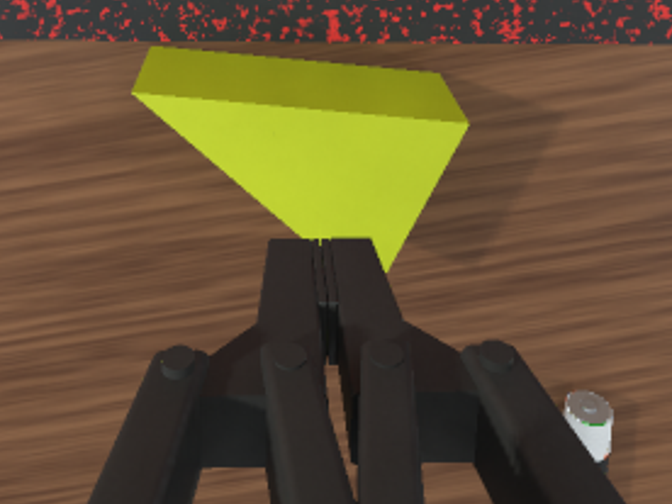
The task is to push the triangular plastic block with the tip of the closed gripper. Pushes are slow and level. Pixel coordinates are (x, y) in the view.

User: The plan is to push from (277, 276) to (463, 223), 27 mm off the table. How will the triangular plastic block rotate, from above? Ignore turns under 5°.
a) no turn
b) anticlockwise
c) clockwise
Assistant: b

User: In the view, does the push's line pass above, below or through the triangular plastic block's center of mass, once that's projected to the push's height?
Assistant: Below it

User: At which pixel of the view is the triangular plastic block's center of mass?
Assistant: (321, 143)
